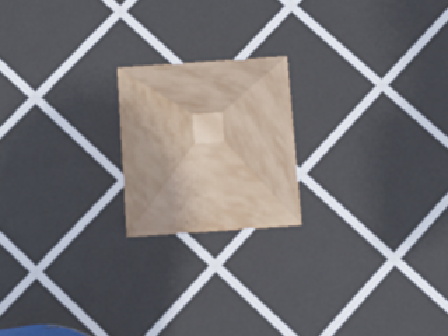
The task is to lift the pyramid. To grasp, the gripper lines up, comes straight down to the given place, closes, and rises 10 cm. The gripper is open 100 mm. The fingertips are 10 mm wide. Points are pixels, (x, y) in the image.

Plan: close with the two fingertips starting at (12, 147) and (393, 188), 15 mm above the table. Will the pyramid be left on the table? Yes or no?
Yes
